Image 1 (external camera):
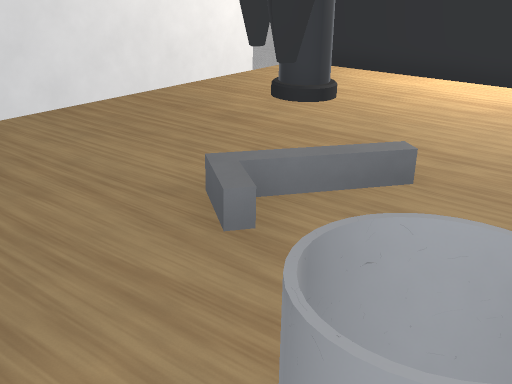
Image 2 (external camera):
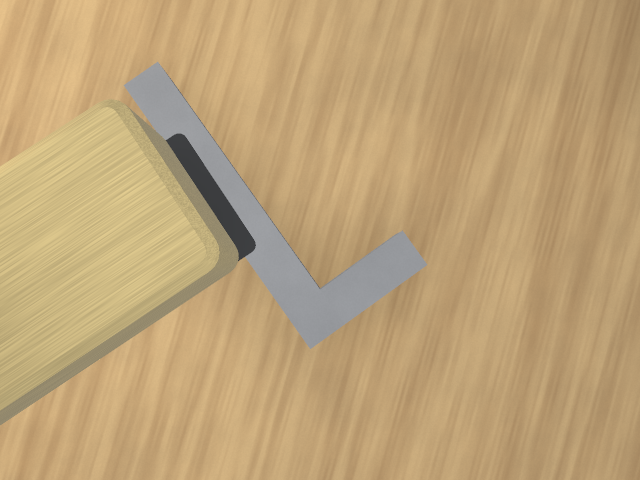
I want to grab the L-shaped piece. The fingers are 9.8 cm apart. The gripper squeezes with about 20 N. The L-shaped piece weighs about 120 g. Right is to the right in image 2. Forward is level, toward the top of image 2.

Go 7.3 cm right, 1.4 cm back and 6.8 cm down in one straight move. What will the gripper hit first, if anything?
The L-shaped piece
